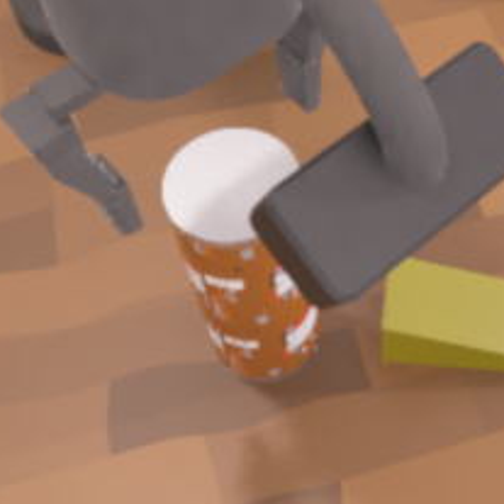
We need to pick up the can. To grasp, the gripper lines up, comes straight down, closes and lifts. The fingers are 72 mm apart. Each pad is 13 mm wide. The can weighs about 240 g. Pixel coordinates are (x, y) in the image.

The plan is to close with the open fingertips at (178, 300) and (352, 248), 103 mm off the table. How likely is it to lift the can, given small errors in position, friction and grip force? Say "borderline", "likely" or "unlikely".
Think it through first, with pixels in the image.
Way in: clear.
The fingers overlap it by 31 mm from their tips.
They meet a corner or a slope.
That's too steep for friction to hold.
Answer: unlikely
